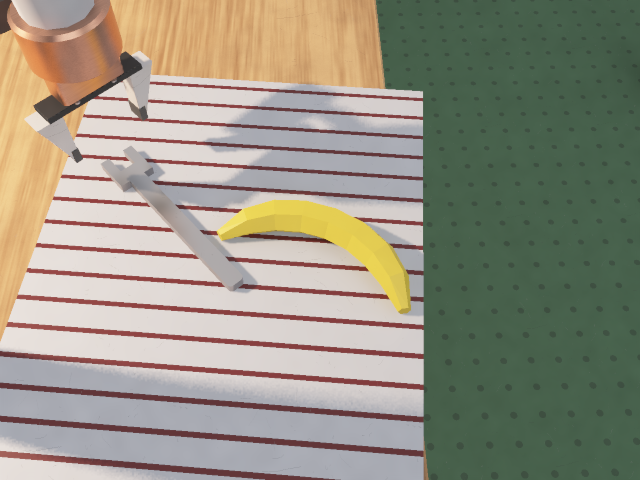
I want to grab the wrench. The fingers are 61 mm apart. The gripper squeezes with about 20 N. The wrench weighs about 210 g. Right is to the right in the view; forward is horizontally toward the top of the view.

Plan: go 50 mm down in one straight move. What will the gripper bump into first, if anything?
The table
